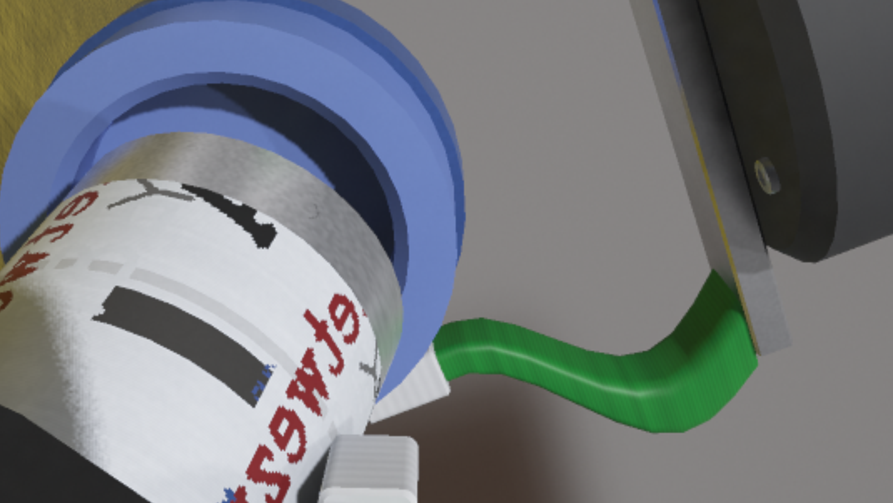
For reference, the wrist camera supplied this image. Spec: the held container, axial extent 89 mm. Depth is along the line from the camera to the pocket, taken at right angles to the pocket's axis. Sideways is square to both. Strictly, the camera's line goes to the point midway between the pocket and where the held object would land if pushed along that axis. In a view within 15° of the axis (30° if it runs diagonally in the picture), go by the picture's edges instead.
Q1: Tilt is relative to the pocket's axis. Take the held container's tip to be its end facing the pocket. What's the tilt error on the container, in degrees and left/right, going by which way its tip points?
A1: 7° right
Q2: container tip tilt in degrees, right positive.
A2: 7
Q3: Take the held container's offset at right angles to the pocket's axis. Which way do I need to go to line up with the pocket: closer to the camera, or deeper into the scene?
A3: Deeper into the scene.
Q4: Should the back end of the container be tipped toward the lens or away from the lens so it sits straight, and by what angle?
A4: Toward the lens, 20°
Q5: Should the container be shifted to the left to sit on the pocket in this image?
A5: Yes
